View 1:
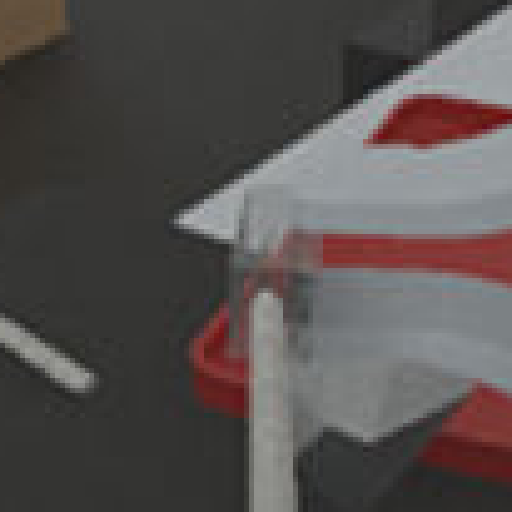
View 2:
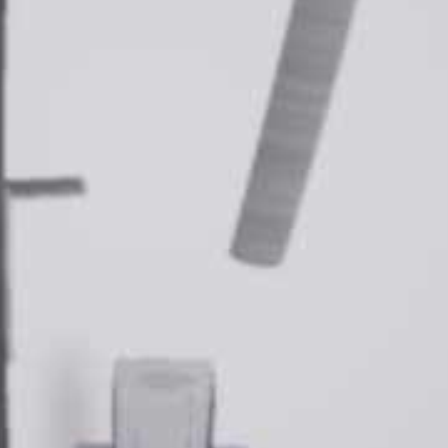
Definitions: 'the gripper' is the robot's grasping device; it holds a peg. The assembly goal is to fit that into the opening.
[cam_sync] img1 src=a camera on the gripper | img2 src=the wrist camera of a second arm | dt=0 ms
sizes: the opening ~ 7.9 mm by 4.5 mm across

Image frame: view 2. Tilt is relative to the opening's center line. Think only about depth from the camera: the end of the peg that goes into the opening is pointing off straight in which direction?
Away from the camera
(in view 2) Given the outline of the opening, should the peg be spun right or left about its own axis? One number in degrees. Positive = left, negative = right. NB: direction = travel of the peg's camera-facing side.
0
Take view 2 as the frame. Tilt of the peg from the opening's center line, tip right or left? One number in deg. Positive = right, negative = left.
-10
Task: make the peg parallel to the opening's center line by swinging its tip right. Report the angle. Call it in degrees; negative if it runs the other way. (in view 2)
10
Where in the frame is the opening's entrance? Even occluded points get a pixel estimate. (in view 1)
(270, 314)
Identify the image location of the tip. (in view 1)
(267, 317)
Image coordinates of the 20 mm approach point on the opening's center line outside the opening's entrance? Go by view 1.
(257, 401)
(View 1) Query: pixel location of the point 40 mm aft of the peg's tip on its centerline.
(272, 480)
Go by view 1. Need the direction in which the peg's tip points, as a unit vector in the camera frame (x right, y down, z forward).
[0.00, -0.13, 0.99]
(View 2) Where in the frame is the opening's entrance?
(164, 378)
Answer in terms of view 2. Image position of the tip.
(254, 260)
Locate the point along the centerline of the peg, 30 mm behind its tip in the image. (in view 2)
(316, 37)
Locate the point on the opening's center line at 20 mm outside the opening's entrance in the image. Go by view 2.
(168, 251)
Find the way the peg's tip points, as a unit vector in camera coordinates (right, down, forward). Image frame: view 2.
[-0.18, 0.89, 0.41]
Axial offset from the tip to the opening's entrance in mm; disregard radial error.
19.4 mm
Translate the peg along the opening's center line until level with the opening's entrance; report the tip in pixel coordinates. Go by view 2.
(243, 383)
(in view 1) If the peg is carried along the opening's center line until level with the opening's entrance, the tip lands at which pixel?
(279, 238)
